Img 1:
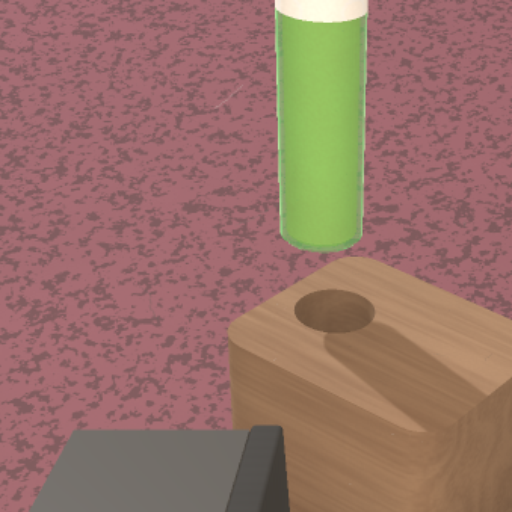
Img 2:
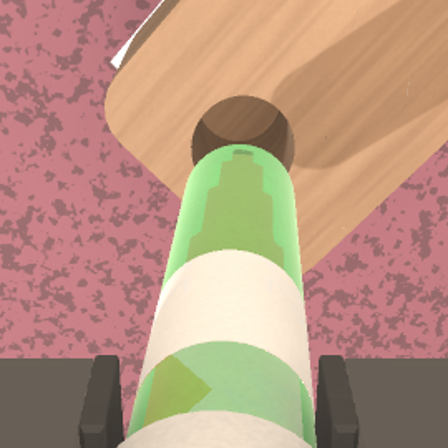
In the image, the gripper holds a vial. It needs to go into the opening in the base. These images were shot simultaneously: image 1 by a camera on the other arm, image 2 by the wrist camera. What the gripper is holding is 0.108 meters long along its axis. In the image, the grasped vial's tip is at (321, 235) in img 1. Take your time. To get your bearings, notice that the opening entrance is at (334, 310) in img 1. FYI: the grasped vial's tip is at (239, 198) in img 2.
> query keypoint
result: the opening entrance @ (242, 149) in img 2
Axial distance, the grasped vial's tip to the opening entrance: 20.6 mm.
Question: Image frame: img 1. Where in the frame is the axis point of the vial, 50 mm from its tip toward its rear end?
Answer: (321, 22)
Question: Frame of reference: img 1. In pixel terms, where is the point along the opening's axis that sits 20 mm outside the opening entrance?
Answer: (335, 239)
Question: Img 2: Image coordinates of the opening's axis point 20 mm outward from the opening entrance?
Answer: (245, 178)
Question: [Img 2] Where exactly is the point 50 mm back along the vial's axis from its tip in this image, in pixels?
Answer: (231, 311)
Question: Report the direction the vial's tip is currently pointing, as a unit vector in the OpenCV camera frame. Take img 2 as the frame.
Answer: [0.04, -0.53, 0.85]
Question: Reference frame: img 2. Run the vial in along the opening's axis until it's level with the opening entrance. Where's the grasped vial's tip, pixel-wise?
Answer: (237, 167)
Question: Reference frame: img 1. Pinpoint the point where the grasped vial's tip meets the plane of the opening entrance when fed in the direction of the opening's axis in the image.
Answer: (320, 308)
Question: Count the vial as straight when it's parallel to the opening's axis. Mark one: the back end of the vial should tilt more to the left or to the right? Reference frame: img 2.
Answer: right
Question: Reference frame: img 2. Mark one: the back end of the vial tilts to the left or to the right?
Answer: left
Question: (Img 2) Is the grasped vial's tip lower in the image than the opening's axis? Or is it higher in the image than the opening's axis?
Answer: Lower
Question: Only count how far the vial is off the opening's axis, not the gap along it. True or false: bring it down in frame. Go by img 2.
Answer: False
